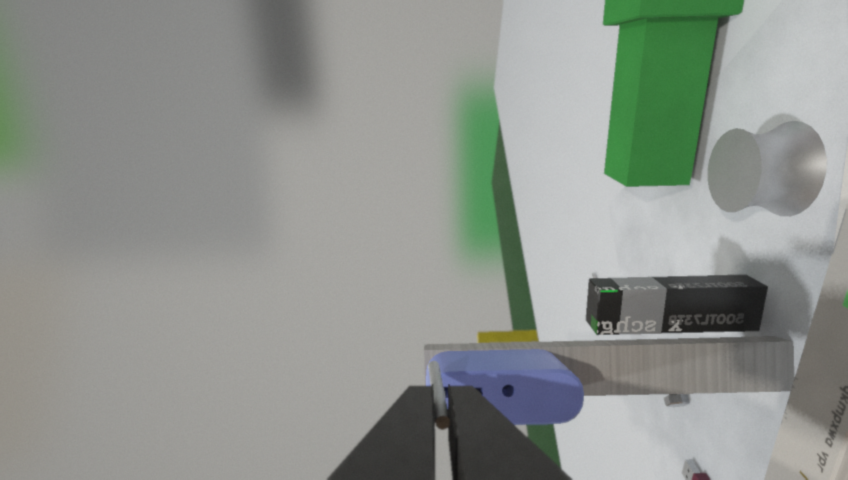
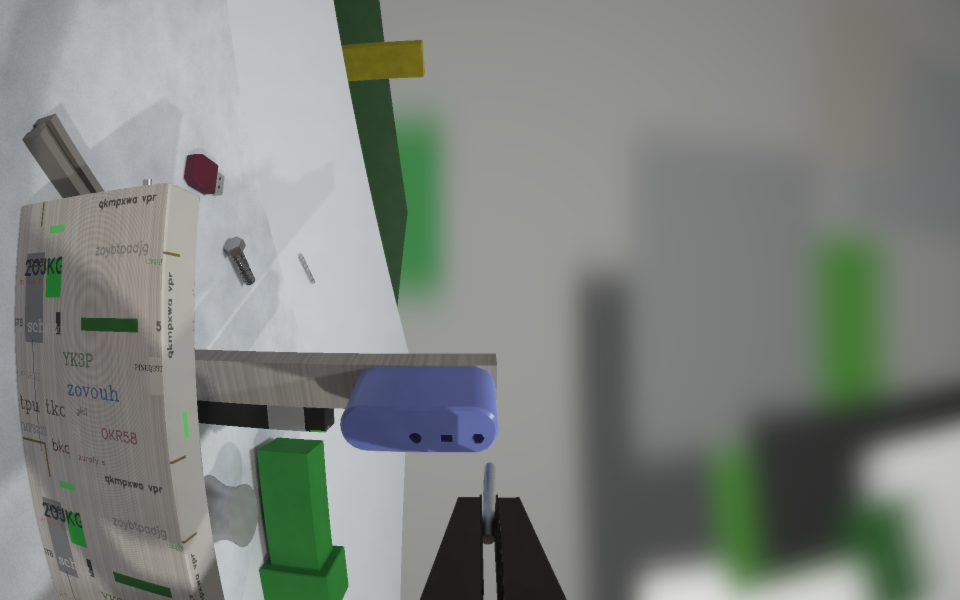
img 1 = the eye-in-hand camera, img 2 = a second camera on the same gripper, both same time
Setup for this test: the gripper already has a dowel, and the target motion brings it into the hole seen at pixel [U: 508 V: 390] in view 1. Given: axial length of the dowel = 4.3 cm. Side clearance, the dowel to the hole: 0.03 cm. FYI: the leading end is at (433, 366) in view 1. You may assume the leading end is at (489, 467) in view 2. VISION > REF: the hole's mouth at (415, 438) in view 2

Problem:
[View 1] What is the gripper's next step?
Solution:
Swing the dowel's rear end 7° toward the camera, pivoting on its leading end. Move the dowel 24.0 mm right and 18.3 mm away from the camera. Then guide it straight in.
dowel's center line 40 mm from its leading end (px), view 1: (441, 417)
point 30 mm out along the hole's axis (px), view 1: (524, 421)
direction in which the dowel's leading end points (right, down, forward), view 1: [-0.04, -0.11, 0.99]
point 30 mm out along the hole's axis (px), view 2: (405, 489)
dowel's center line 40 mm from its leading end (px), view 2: (487, 533)
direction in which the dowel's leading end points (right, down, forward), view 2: [0.03, -0.22, 0.98]
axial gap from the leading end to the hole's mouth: 3.6 mm
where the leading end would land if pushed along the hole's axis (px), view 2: (489, 461)
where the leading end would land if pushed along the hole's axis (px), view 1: (433, 363)
